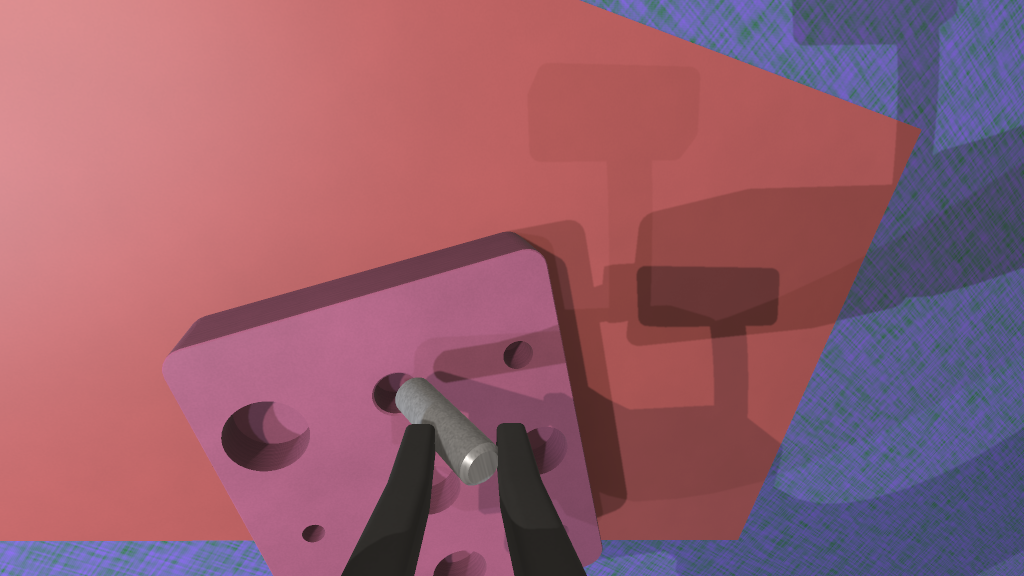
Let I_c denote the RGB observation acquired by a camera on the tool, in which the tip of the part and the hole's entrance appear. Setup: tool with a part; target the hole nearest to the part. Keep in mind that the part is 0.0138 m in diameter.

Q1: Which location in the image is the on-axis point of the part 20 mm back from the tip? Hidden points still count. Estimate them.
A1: [438, 420]

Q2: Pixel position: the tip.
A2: [411, 393]

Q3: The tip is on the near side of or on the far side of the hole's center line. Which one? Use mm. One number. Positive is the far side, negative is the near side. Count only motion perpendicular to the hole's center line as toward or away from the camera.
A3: -8

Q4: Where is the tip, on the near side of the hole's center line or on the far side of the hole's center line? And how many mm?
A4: Near side, 8 mm

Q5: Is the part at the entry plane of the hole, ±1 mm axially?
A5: No

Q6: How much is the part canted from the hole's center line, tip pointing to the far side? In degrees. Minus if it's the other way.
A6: -3

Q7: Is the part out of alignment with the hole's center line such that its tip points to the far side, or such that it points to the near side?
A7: Near side

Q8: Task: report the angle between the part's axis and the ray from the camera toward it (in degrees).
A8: 39 degrees

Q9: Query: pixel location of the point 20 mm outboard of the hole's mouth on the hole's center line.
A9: [400, 423]

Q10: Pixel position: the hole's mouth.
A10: [397, 394]

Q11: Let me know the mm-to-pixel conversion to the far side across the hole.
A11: 2.3

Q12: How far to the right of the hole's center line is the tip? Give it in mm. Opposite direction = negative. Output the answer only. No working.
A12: 5

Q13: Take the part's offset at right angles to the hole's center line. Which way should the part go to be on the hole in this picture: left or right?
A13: left

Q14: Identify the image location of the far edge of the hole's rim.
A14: [400, 413]

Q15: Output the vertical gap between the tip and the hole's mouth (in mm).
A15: 14 mm

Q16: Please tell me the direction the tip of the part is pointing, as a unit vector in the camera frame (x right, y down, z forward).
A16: [-0.59, -0.30, 0.75]

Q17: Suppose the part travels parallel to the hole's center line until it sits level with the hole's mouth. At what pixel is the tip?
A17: [408, 374]

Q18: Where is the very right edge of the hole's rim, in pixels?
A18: [420, 390]

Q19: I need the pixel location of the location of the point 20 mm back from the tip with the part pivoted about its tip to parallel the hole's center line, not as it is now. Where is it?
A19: [416, 424]

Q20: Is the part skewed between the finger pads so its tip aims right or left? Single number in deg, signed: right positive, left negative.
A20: -31
